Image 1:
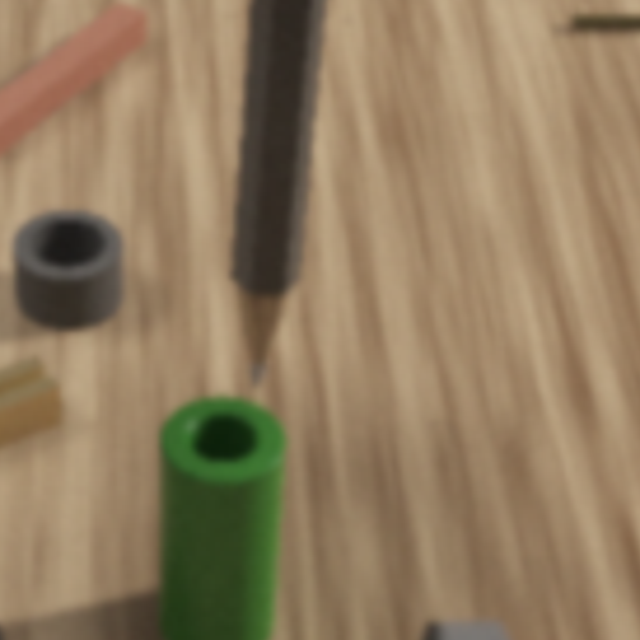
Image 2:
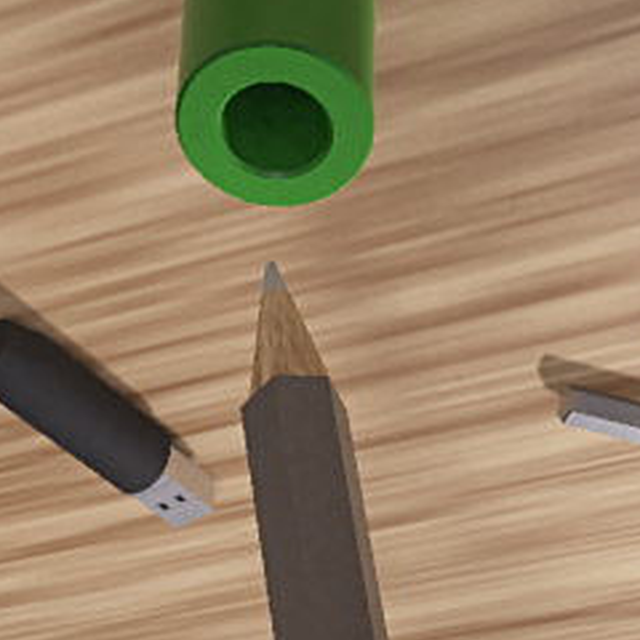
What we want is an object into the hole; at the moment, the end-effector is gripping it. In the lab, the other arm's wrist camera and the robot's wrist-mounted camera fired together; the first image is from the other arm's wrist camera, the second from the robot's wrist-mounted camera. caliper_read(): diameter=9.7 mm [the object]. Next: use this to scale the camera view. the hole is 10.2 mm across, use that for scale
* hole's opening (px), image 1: [222, 436]
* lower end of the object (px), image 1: [256, 385]
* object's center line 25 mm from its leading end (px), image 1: [269, 226]
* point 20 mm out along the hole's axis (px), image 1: [226, 331]
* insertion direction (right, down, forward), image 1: [-0.01, 0.68, 0.73]
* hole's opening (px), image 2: [274, 131]
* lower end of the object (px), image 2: [270, 265]
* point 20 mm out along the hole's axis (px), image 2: [267, 297]
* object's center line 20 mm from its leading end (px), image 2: [298, 435]
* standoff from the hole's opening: 11.6 mm
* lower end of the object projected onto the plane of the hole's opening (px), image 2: [274, 172]
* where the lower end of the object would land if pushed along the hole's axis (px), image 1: [253, 445]

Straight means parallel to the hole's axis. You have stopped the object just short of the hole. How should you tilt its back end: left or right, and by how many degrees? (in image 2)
Left, 9°

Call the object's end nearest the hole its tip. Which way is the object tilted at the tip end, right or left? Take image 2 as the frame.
Left

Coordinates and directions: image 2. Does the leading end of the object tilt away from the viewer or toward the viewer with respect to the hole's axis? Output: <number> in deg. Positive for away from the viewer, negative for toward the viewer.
1

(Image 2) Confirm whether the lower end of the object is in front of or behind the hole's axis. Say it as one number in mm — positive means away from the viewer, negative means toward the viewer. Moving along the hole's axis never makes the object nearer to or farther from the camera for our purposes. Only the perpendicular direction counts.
4.7

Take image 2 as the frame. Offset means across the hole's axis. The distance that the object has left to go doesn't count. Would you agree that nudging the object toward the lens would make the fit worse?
No

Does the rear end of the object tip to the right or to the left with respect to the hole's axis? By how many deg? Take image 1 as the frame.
2° right

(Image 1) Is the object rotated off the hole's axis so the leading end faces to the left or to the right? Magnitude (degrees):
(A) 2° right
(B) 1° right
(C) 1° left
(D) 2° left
D

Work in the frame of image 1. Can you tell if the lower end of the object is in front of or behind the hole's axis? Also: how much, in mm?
1.4 mm in front

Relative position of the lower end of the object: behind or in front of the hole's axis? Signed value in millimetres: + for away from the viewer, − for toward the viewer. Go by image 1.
-1.4
